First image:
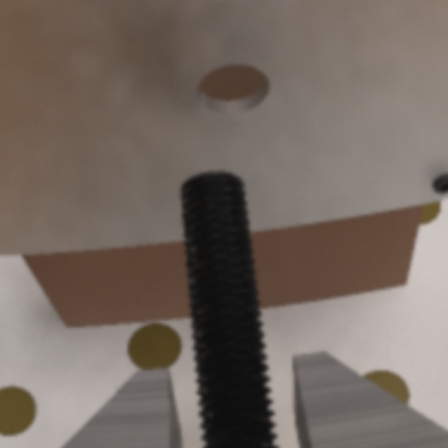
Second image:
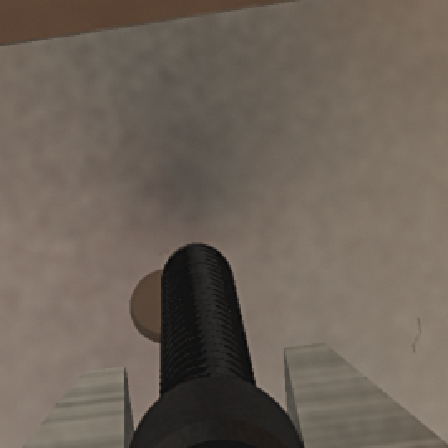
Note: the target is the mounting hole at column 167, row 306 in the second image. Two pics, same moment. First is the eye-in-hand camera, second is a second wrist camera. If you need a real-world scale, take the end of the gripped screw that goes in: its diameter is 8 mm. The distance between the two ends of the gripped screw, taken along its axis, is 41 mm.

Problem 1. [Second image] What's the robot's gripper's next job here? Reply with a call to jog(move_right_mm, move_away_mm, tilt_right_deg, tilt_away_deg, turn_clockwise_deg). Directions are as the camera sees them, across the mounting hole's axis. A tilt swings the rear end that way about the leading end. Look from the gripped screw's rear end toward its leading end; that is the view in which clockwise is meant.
jog(-3.5, 7.2, 0, 5, 0)
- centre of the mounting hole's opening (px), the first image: (233, 90)
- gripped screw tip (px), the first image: (212, 186)
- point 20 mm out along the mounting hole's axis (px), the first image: (253, 229)
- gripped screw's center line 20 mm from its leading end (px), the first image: (228, 342)
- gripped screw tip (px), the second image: (196, 278)
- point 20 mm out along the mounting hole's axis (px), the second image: (170, 412)
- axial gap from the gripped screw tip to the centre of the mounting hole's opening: 9 mm
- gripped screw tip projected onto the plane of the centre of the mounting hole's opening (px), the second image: (193, 243)
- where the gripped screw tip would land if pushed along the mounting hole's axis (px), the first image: (206, 129)
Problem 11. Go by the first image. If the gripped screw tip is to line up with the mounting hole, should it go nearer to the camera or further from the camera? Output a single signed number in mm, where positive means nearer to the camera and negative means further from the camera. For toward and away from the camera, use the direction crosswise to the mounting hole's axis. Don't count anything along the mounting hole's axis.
+7
